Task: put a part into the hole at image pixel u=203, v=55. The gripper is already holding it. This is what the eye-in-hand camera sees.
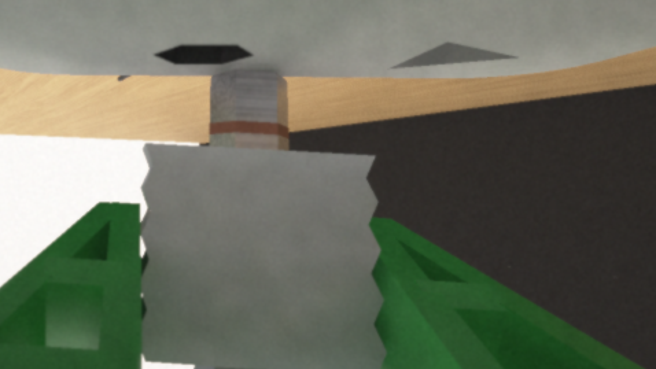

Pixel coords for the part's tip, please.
(248, 77)

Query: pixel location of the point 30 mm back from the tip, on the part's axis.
(249, 346)

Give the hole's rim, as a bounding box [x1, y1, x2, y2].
[155, 44, 252, 64]

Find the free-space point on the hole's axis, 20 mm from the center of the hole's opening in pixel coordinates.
(209, 253)

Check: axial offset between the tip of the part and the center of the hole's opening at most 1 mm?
Yes

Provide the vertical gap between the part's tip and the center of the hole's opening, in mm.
0.6 mm

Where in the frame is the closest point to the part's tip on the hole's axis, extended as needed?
(203, 60)

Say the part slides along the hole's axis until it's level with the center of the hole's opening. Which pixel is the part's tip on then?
(248, 72)

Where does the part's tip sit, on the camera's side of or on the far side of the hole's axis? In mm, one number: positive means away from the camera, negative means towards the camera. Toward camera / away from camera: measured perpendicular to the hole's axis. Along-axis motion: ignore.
10.7

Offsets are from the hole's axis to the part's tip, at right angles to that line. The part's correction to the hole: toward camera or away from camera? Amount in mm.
Toward camera, 10.7 mm.

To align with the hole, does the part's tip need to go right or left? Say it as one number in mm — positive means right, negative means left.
-5.0

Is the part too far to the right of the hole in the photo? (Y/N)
Y

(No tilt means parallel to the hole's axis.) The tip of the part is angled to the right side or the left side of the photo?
It is angled to the right side.

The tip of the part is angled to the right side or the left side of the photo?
It is angled to the right side.

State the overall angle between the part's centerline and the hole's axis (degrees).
3°
